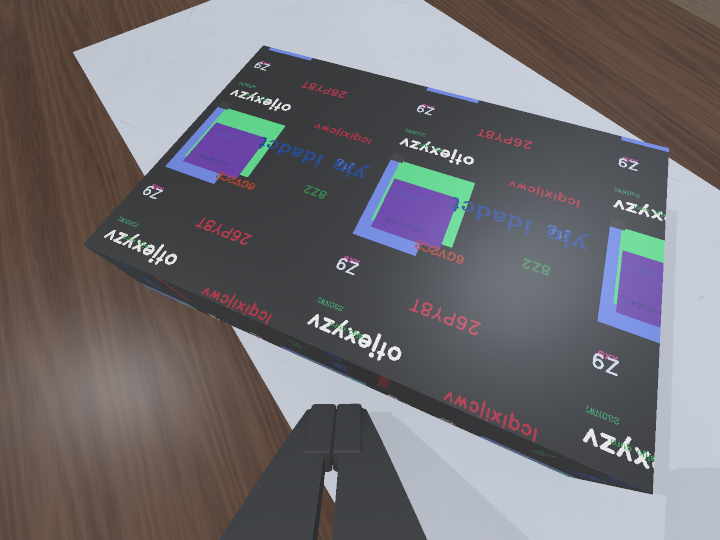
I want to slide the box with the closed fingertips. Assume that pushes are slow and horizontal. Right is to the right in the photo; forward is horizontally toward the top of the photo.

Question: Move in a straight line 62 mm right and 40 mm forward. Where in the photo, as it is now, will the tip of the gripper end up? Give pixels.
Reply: [504, 296]

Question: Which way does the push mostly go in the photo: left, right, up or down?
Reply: right

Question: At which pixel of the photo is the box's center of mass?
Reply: [389, 223]

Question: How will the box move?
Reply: It slides, and turns counterclockwise by about 30° (seen from above).

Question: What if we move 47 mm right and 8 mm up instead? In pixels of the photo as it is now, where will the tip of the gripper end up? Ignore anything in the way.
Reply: [489, 410]
